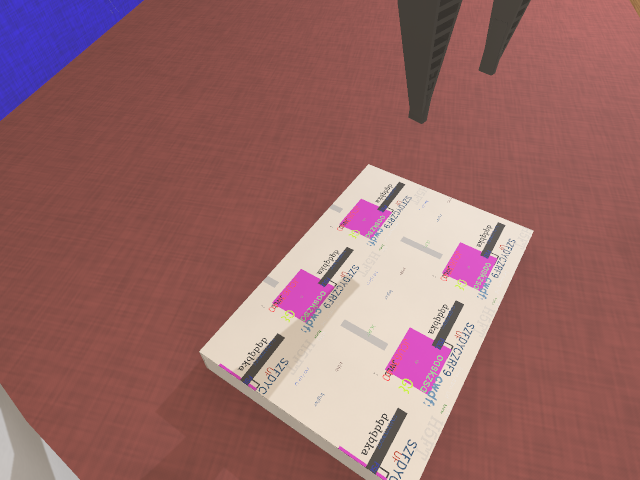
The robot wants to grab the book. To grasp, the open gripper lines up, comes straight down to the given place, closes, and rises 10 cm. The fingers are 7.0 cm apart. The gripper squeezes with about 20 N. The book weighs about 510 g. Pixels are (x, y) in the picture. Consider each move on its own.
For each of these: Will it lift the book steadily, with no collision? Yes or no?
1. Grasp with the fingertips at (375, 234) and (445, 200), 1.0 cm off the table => No
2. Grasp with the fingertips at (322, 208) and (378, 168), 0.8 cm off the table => No
